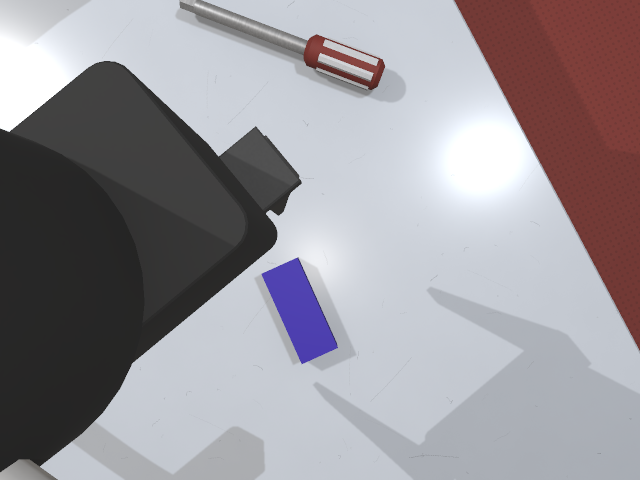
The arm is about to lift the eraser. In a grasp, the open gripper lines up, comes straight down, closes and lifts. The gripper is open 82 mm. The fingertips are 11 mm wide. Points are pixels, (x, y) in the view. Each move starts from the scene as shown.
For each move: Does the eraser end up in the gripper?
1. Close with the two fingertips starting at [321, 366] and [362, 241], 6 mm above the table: No
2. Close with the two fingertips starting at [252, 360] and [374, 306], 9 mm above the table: Yes
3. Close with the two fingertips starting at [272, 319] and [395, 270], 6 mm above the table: Yes
